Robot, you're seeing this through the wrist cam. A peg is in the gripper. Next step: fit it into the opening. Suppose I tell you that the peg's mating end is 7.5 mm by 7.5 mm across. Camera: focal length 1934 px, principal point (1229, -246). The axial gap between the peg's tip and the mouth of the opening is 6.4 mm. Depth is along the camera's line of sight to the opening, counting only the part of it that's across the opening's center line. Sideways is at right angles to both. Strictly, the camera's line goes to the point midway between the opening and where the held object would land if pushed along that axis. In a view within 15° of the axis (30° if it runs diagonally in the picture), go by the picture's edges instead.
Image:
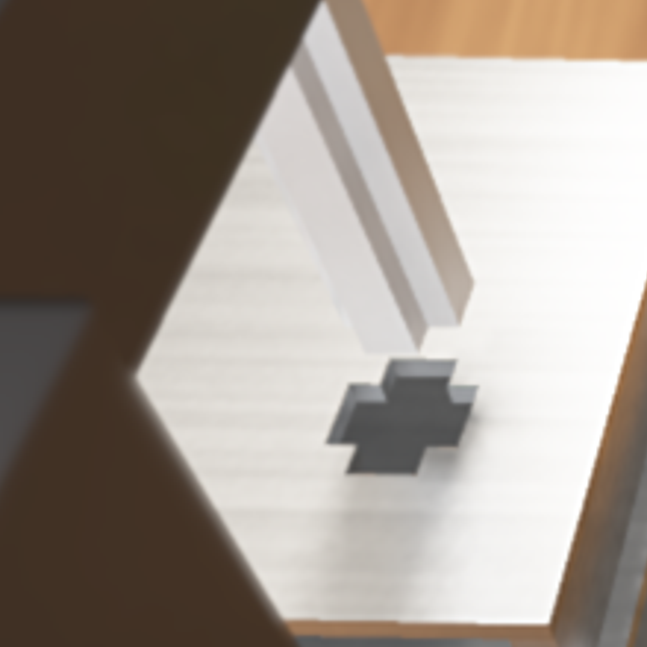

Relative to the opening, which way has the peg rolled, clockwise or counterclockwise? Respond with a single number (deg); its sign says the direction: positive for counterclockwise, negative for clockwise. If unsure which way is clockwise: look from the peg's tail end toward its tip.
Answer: 0
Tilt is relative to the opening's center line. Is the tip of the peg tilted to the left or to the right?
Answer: The tip is tilted to the right.
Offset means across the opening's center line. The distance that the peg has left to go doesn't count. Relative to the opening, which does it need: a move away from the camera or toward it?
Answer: toward
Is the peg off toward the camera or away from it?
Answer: away
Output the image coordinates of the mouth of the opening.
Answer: (402, 414)
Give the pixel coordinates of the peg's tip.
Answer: (412, 308)
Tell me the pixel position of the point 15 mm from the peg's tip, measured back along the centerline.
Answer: (348, 162)
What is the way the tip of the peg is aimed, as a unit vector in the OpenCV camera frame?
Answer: [0.00, 0.78, 0.63]
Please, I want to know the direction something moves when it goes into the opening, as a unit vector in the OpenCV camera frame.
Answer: [-0.04, 0.78, 0.62]
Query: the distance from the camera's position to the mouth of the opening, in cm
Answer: 14.7 cm
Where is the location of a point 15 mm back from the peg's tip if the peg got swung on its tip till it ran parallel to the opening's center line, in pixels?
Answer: (359, 160)
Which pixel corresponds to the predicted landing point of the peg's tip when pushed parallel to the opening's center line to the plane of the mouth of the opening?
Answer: (432, 364)
